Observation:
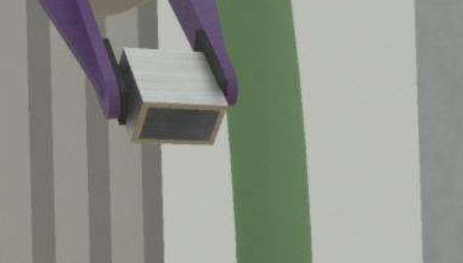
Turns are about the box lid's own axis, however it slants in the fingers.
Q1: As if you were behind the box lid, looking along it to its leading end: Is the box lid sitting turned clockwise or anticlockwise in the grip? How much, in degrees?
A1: Anticlockwise, 11°
